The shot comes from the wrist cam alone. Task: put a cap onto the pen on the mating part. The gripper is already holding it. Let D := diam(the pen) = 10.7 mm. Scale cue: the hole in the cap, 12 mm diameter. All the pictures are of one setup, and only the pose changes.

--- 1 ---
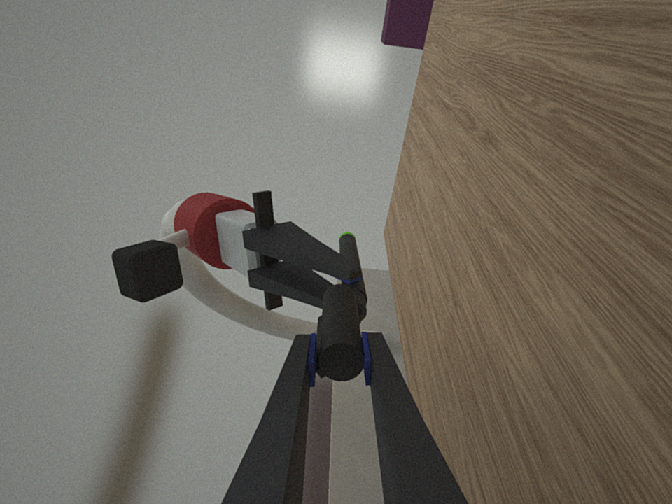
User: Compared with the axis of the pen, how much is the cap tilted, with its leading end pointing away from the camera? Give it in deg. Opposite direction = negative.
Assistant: 0
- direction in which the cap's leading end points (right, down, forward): [-0.01, -0.32, 0.95]

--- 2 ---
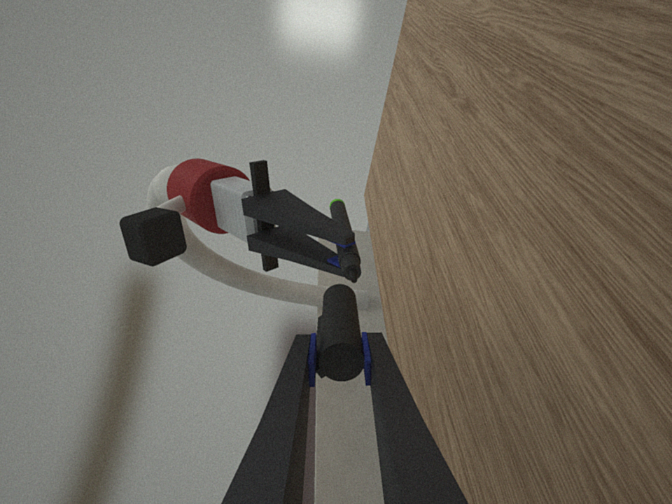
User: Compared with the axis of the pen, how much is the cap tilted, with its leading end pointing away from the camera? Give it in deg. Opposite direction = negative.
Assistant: 7
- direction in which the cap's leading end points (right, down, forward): [-0.01, -0.32, 0.95]

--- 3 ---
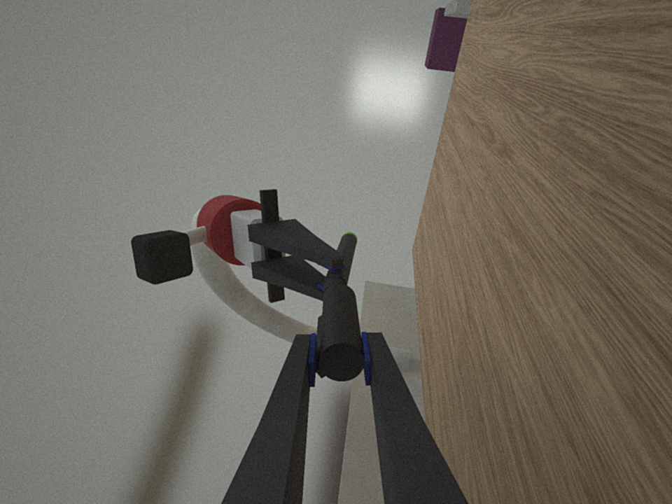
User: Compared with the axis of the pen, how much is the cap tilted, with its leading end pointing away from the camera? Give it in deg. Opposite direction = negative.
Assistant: -1
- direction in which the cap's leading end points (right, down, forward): [-0.01, -0.32, 0.95]
